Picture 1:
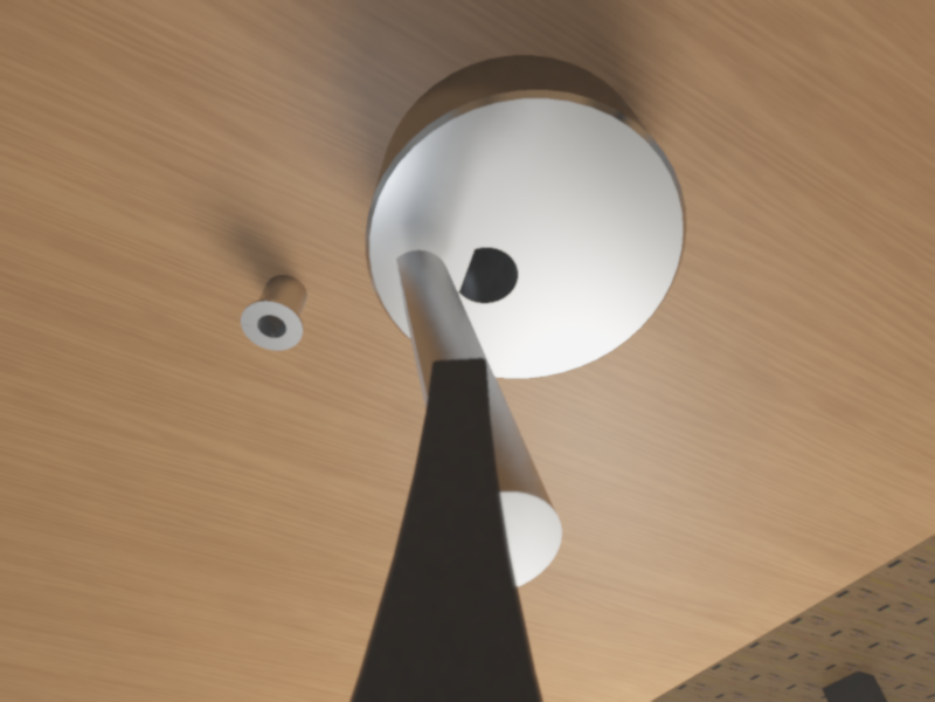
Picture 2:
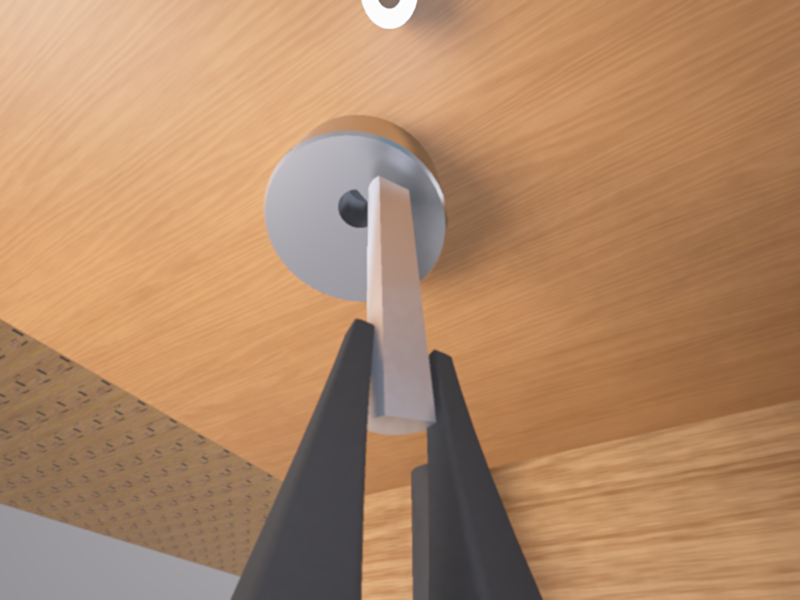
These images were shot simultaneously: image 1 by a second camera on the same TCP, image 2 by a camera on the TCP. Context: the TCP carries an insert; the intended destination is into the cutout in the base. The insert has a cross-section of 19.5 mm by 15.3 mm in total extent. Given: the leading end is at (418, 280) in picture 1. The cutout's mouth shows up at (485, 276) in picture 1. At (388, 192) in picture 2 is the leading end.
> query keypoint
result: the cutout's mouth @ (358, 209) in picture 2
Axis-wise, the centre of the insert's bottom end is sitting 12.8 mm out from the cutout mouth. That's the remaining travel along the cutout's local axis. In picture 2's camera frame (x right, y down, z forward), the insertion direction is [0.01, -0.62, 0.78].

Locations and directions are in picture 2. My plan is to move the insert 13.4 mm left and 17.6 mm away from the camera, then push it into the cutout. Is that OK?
No. Swing the insert's rear end 7 deg left and 13 deg towards the camera, pivoting on its leading end. Roll it 22 deg clockwise, as seen from its rear end. Then make that move, and guide it straight in.
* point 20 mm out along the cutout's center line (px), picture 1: (487, 310)
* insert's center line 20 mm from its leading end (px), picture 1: (425, 306)
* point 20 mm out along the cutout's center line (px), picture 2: (354, 226)
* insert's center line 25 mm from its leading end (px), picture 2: (390, 226)
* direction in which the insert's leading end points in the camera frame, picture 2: [-0.05, -0.79, 0.61]
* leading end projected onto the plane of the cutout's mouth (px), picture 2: (389, 183)
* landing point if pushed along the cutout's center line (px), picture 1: (420, 259)
